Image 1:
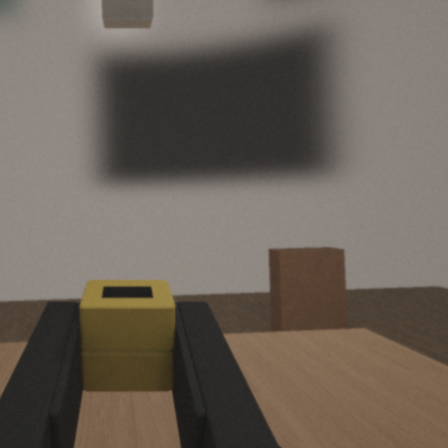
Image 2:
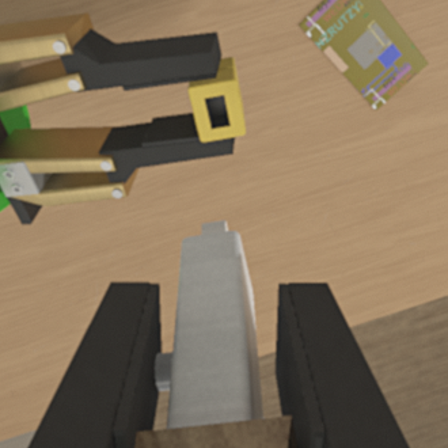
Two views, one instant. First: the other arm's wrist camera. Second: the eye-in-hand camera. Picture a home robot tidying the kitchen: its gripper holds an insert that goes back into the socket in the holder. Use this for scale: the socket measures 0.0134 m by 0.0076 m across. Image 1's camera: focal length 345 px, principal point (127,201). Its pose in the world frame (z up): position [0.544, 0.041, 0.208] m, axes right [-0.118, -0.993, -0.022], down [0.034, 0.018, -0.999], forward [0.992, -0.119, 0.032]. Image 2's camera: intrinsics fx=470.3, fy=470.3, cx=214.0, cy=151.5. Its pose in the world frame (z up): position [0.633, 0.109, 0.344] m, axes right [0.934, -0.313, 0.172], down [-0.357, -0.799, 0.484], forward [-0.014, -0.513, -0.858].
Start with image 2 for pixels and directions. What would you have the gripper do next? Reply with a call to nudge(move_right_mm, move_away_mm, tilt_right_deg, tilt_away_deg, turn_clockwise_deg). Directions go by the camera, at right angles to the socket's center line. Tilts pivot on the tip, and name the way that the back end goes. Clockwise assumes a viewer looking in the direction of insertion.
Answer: nudge(0.0, 0.0, 0, 0, 0)

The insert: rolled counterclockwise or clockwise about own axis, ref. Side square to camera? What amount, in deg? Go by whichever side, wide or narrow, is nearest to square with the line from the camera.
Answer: Counterclockwise, 11°

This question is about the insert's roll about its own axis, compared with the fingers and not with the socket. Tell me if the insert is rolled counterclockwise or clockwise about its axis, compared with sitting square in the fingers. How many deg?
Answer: Counterclockwise, 11°

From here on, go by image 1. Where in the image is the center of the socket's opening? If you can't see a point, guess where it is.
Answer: (127,292)

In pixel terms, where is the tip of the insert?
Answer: (127,24)

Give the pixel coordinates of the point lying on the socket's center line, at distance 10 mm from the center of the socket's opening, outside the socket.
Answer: (127,256)

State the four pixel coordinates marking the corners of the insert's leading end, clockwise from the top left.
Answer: (103,20), (151,20), (150,28), (104,28)

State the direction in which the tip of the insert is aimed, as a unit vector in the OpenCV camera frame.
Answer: [0.00, 0.99, 0.15]

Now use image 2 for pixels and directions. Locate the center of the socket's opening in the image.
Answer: (217,112)

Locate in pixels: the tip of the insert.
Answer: (218,238)

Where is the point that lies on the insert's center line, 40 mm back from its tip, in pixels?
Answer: (219,391)

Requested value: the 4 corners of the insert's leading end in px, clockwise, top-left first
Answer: (202,223), (225,220), (233,252), (211,255)

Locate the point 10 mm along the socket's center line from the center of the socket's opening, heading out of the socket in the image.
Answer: (217,125)

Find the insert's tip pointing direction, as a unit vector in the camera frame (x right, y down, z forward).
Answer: [0.00, -0.54, 0.84]

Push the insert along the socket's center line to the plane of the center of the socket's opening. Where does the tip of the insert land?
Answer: (217,112)

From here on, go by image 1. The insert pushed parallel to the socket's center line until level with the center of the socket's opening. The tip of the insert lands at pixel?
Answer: (127,291)
